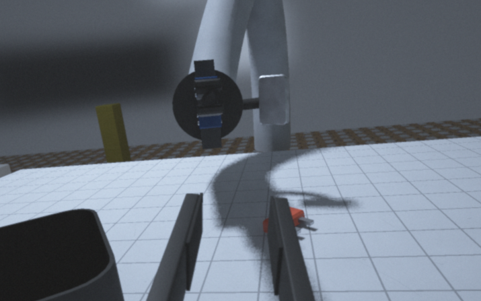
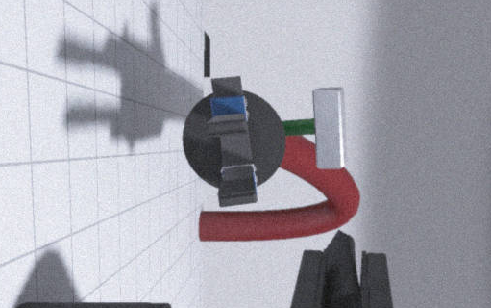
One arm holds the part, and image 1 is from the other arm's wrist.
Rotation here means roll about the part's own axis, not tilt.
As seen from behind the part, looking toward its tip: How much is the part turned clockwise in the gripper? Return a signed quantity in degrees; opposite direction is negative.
29.2

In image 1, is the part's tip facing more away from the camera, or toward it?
Toward

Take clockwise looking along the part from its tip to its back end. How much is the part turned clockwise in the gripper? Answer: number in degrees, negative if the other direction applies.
-29.2

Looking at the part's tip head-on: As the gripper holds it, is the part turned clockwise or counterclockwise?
Counterclockwise
